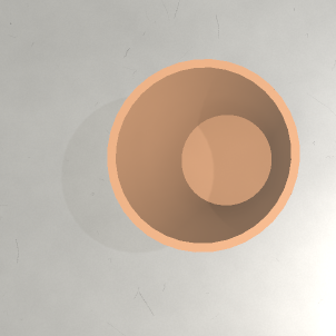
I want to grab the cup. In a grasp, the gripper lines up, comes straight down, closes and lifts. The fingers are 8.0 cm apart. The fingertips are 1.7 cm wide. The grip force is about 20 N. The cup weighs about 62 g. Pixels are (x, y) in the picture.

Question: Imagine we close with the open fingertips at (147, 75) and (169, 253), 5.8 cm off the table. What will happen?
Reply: It's held firmly, and lifts cleanly.
